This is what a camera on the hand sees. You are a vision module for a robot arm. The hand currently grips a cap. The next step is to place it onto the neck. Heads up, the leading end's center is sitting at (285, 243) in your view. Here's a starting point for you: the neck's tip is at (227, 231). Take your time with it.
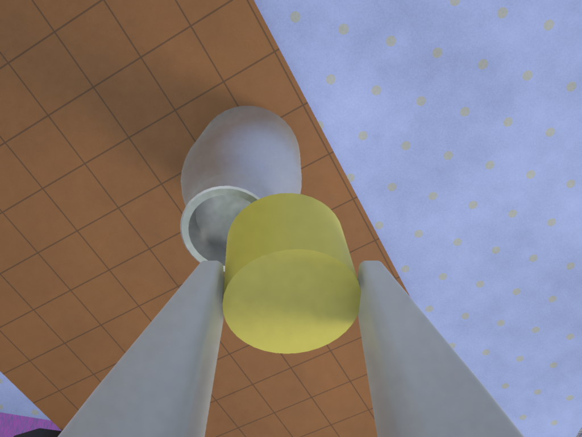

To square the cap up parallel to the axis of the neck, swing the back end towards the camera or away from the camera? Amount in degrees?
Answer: Towards, 8°
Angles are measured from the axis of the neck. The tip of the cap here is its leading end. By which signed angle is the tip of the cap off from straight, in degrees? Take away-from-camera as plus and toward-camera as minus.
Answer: -8°
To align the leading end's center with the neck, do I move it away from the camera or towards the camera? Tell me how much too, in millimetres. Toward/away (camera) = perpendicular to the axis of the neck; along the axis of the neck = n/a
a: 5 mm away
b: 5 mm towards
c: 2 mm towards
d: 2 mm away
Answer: a
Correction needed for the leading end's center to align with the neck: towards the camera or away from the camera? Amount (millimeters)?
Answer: Away, 5 mm
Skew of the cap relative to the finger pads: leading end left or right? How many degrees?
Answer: Left, 4°
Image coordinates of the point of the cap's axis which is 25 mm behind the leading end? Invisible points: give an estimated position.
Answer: (291, 295)
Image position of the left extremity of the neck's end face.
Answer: (181, 224)
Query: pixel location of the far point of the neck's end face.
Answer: (222, 271)
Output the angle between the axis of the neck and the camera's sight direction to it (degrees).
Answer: 27°
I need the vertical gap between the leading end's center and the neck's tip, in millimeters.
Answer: 12 mm
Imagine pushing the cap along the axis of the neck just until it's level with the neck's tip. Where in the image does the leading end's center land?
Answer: (285, 227)
